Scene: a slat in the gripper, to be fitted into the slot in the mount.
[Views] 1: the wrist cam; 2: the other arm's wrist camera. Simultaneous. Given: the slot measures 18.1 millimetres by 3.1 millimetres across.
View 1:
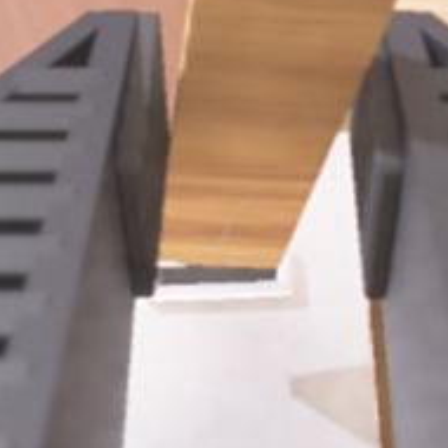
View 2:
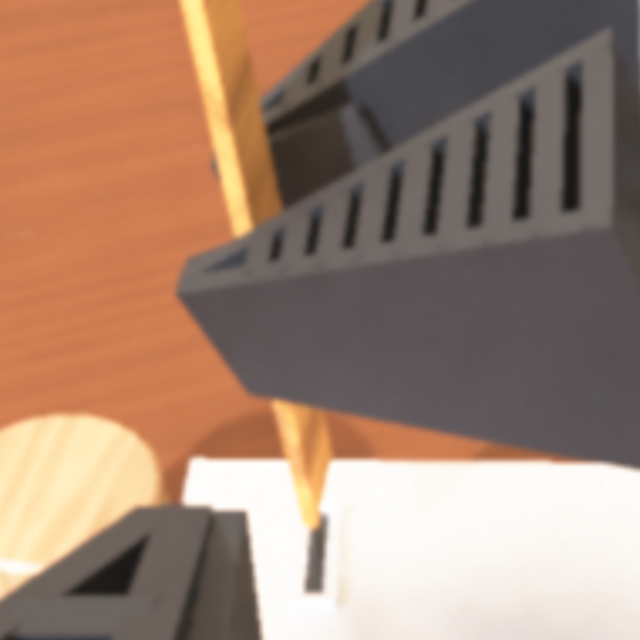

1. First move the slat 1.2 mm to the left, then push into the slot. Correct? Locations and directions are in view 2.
No. Tilt the slat's top 5° to the right and 10° toward the viewer, pivoting on its leading end. Roll it 2° anticlockwise, as seen from its top. Then make that move, and guide it straight in.
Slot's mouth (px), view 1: (218, 272)
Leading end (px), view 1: (217, 258)
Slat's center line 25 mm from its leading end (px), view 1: (240, 176)
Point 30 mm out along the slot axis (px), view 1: (207, 209)
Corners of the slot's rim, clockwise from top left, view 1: (157, 264), (278, 259), (279, 280), (157, 285)
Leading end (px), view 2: (317, 492)
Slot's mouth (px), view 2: (316, 548)
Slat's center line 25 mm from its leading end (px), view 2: (286, 349)
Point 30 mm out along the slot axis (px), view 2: (299, 406)
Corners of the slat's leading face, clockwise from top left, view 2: (318, 459), (332, 459), (317, 527), (302, 528)
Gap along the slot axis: 12.2 mm
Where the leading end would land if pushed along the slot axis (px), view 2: (323, 547)
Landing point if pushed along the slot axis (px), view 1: (220, 280)

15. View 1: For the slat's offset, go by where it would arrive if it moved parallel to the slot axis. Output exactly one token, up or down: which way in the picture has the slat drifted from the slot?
down

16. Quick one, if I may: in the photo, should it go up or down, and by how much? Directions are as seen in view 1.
Up, 1.1 mm
